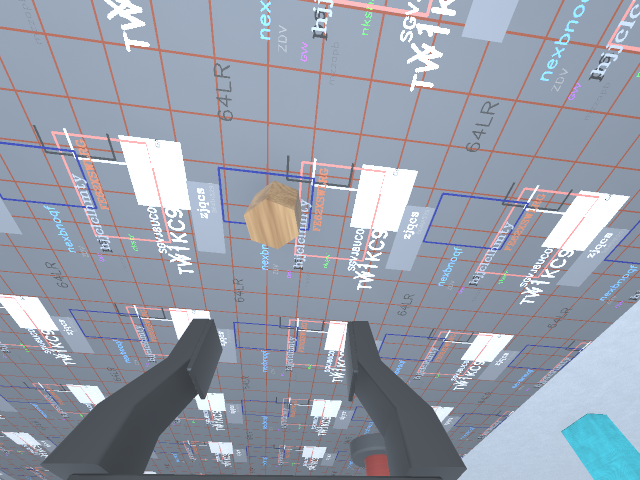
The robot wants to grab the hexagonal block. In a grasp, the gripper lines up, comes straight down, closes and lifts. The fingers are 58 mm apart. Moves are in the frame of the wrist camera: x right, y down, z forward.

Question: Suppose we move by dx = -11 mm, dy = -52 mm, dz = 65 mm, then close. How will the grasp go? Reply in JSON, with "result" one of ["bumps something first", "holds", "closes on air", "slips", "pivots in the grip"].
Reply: {"result": "holds"}

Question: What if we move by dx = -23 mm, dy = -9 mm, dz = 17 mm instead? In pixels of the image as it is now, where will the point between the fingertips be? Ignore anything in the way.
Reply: (242, 305)

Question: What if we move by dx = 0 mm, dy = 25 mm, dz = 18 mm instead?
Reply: (287, 370)

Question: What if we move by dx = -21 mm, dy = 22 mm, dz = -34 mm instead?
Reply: (200, 446)
